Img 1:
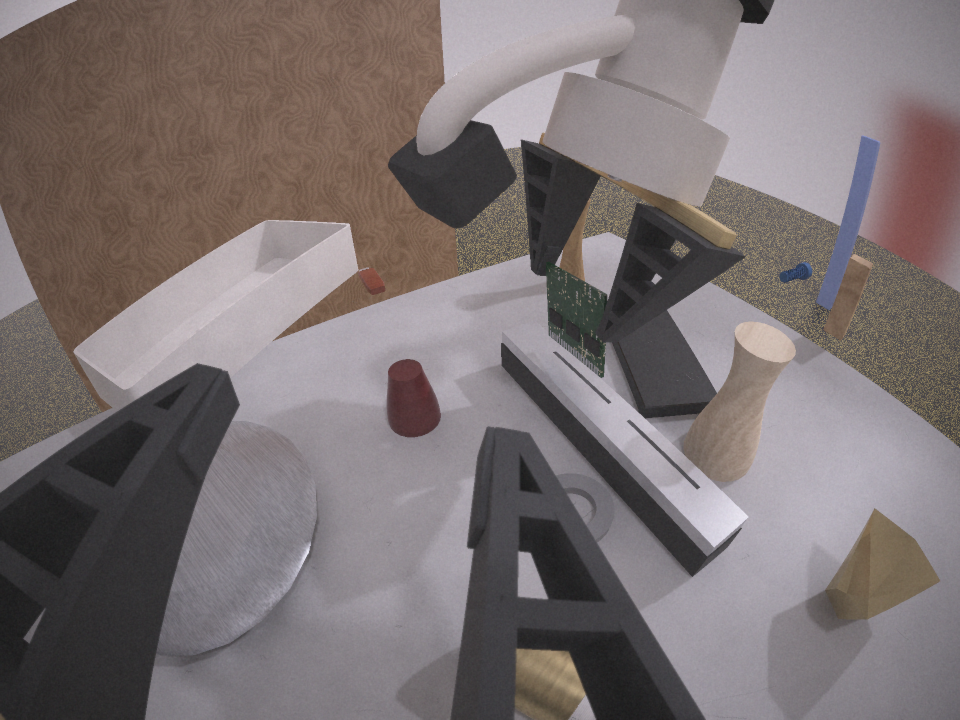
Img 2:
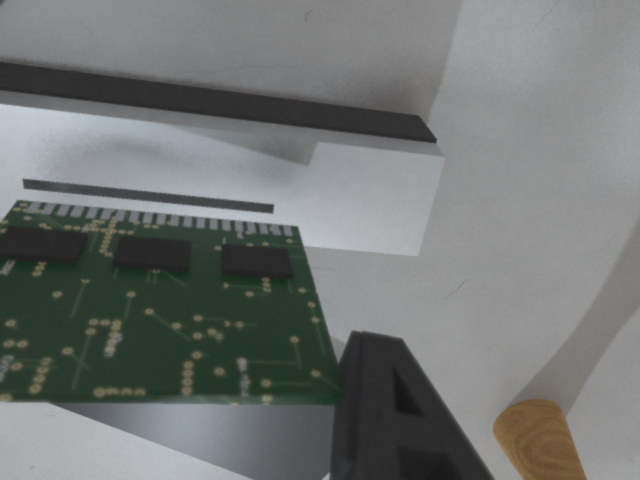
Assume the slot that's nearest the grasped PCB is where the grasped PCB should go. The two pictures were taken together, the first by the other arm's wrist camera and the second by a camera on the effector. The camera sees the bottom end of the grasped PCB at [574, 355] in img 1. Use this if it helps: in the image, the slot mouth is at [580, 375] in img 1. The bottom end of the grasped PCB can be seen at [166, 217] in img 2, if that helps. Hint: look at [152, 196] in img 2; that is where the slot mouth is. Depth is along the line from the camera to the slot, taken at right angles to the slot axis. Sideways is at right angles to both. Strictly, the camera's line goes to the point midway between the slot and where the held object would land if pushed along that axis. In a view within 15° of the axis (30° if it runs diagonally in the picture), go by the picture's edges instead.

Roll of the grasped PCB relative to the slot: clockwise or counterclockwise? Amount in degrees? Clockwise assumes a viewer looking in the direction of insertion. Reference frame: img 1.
Clockwise, 3 deg
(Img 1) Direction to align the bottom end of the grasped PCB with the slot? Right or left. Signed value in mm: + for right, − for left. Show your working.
Leading end at [574, 355], slot at [580, 375]
Gap along the axis ≈ 10.1 mm
Pushed straight in, it lands at [572, 371]
Its miss has a component of 8.6 px left
Scale that way ≈ 2.12 px/mm
Offset = 8.6 / 2.12 = 4.1 mm
Answer: 4.1
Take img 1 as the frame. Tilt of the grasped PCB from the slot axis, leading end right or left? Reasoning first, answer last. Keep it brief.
Leading end at [574, 355]
30 mm back along its center line: [574, 295]
If it were straight, that would be at [579, 298]
The difference has a component of 6.0 px left
At about 2.37 px/mm, that's 6.0 / 2.37 = 2.5 mm
Its tail end leans asin(2.5 / 30) = 5° that way, so its leading end points right
Answer: Right
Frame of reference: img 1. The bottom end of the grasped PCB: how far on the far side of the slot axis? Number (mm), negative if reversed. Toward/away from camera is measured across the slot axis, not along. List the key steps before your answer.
Img 1: leading end at [574, 355], slot at [580, 375]
Img 2: leading end at [166, 217], slot at [152, 196]
Let g be the gap along the axis, d the offset away from img 1's camera, and s the offset to the right in img 1
s ≈ -4.0 mm
In img 1 it looks 9.1 mm out along the axis: 0.77 g + 0.64 d + 0.01 s = 9.1
In img 2 it looks 3.4 mm across the axis (right is positive): 0.95 d - 0.31 s = 3.4
Solving: g = 10.0 mm, d = 2.3 mm
Answer: 2.3
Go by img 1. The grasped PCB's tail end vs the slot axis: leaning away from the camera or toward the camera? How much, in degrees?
Away, 4 deg
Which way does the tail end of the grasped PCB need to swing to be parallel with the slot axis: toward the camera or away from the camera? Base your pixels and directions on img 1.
Toward
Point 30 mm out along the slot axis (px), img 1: [587, 322]
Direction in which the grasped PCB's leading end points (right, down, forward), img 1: [0.10, 0.84, 0.54]
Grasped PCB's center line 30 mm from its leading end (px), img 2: [145, 340]
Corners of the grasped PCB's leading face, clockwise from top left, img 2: [19, 199], [296, 225], [294, 233], [20, 208]
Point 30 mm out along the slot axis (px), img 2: [101, 297]
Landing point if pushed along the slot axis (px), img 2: [177, 191]
